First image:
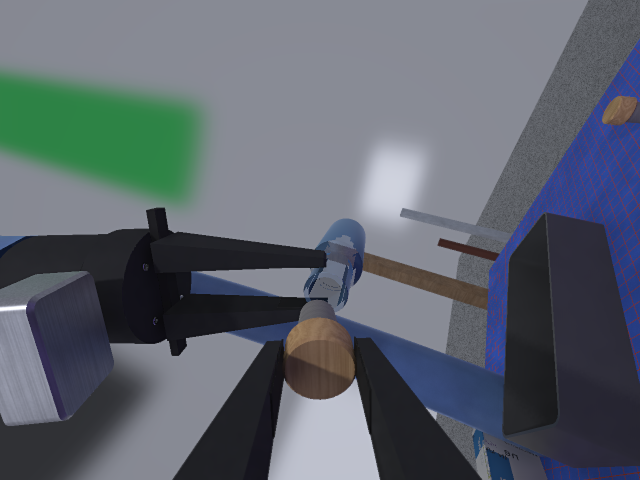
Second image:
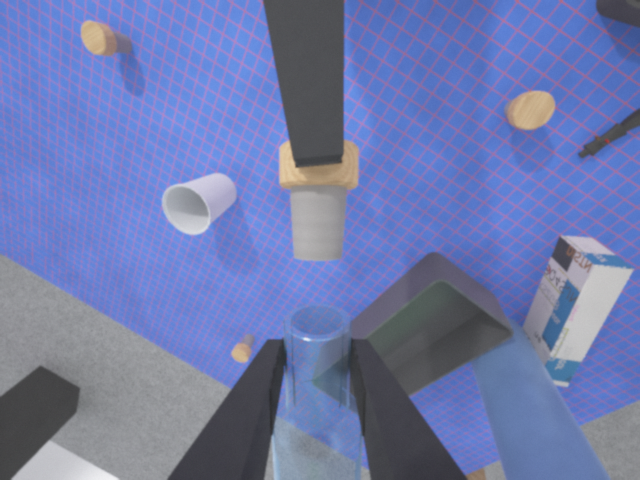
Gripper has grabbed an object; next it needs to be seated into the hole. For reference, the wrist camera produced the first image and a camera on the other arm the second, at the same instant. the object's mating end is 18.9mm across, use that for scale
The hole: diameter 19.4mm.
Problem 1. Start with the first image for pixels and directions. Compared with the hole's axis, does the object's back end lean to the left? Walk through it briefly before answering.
Tip at [317, 315]
30 mm back along its center line: [319, 356]
If it were straight, that would be at [302, 355]
The difference has a component of 15.8 px to the right
At about 2.69 px/mm, that's 15.8 / 2.69 = 5.9 mm
Its back end leans asin(5.9 / 30) = 11° that way, so its tip points to the left
Answer: no
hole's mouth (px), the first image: [325, 293]
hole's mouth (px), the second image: [317, 319]
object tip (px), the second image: [317, 257]
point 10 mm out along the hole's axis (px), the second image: [317, 294]
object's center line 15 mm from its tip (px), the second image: [318, 213]
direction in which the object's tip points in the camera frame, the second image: [-0.01, 1.00, 0.07]
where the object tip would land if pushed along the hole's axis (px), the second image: [317, 319]
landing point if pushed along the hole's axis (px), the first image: [325, 293]
